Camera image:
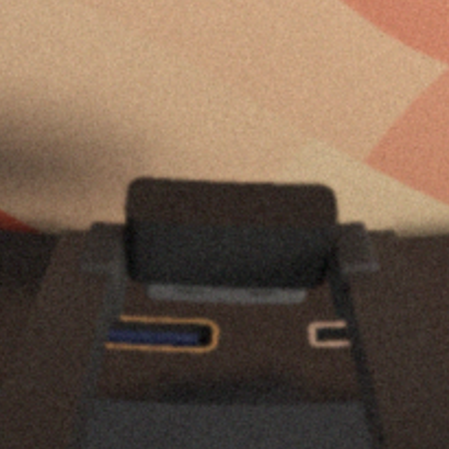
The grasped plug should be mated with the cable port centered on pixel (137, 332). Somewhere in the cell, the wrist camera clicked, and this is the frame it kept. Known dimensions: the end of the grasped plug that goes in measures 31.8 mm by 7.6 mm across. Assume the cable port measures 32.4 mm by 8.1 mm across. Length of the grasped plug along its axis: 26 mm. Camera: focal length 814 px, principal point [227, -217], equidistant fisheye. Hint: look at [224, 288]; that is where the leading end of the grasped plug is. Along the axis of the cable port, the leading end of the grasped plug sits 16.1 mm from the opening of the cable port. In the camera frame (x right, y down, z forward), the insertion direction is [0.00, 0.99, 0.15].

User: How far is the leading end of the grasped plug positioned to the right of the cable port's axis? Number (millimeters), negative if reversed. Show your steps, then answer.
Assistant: Leading end at [224, 288], cable port at [137, 332]
Gap along the axis ≈ 16.1 mm
Pushed straight in, it lands at [224, 339]
Its miss has a component of 86.8 px to the right
Scale that way ≈ 4.75 px/mm
Offset = 86.8 / 4.75 = 18.3 mm
Answer: 18.3

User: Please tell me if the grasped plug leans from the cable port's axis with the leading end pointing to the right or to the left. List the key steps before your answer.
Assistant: Leading end at [224, 288]
20 mm back along its center line: [230, 225]
If it were straight, that would be at [223, 215]
The difference has a component of 5.0 px to the right
At about 5.37 px/mm, that's 5.0 / 5.37 = 0.9 mm
Its back end leans asin(0.9 / 20) = 3° that way, so its leading end points to the left
Answer: left

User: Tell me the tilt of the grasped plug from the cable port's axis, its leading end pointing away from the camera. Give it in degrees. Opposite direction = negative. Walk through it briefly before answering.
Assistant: If it were straight, the grasped plug would be seen about 46° from end-on
It's seen about 38° from end-on
Its back end leans 46 - 38 = 8° nearer to the camera, so its leading end points further from the camera
Answer: 8

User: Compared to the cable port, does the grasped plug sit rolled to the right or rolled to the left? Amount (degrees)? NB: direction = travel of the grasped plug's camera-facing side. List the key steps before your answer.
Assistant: Across its leading end, its midline runs from [144, 284] to [303, 290]
Matched to the cable port, that would run from [144, 283] to [303, 291]
So it's rolled about 1° to the right
Answer: right, 1°

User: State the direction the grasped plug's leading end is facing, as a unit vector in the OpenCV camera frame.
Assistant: [-0.06, 0.96, 0.28]

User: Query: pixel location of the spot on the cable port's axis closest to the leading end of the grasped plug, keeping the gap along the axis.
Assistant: [132, 281]
